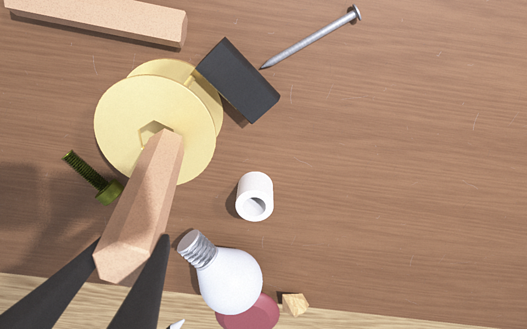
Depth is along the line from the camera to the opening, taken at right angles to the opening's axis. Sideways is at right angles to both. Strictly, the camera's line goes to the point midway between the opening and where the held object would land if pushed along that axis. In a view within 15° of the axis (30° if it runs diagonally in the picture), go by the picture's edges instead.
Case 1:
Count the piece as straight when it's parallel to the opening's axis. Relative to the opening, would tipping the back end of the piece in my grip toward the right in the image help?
No

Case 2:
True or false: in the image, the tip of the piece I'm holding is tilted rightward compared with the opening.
False

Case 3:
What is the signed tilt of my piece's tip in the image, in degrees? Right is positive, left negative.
-4°

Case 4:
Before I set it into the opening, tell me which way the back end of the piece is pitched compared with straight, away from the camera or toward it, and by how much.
Toward the camera by 3°

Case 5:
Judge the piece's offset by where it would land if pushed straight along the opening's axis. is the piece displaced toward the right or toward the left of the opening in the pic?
toward the right
